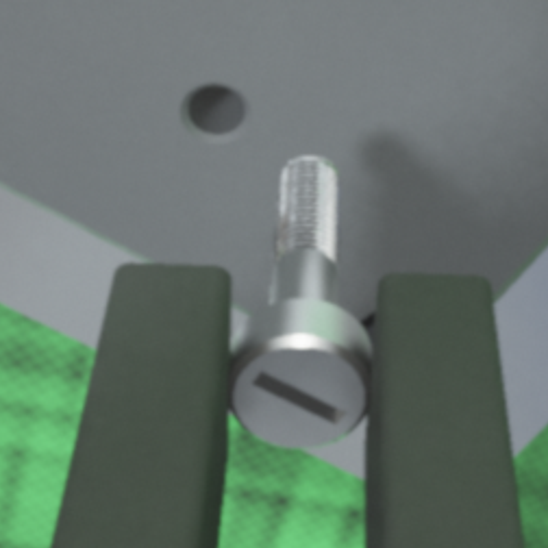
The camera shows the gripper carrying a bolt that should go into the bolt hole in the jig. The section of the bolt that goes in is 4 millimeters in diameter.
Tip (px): (310,179)
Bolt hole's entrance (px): (215,113)
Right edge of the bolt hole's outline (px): (244,116)
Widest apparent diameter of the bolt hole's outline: 58 px
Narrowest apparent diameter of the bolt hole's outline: 49 px
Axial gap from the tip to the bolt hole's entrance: 12.4 mm
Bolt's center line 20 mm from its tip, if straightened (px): (299,386)
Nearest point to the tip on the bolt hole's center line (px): (200,209)
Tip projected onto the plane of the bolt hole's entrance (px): (314,86)
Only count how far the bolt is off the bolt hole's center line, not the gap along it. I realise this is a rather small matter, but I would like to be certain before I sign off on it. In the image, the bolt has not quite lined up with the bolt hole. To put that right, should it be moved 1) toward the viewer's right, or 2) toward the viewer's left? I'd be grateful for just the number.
2
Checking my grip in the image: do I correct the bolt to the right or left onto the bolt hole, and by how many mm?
Left, 6.9 mm
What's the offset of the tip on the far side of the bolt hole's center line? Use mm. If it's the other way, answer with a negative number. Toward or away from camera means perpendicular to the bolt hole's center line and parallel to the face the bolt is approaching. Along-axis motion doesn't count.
-3.2
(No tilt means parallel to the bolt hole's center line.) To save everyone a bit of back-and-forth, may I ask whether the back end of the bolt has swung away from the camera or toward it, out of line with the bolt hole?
Toward
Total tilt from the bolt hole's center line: 2°
